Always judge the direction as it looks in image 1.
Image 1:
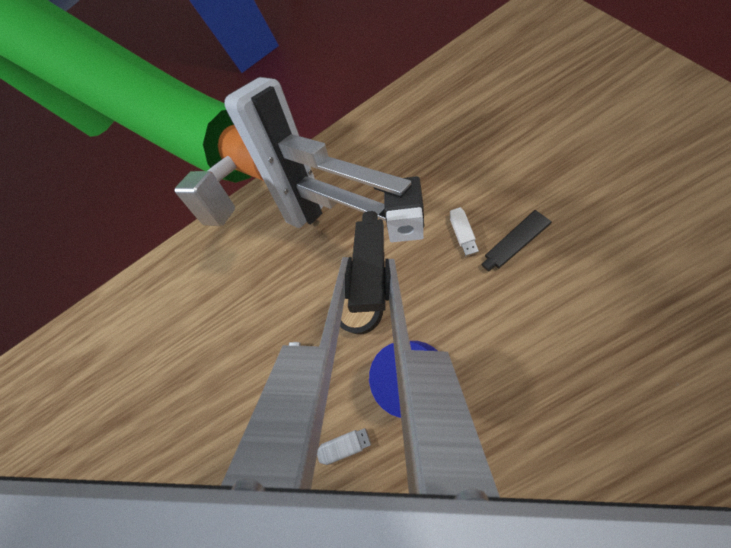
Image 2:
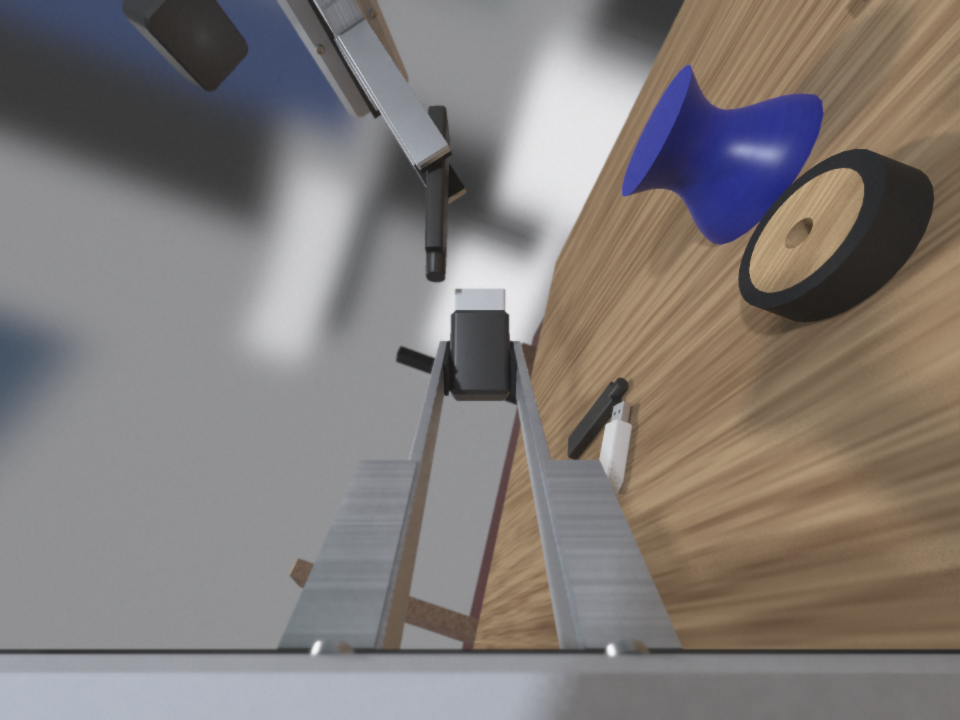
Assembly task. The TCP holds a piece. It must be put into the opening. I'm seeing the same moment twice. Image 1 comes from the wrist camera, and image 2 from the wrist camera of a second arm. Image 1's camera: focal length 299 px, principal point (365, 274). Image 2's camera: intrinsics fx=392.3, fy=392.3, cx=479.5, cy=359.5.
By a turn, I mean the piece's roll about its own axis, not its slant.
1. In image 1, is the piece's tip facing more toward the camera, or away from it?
away
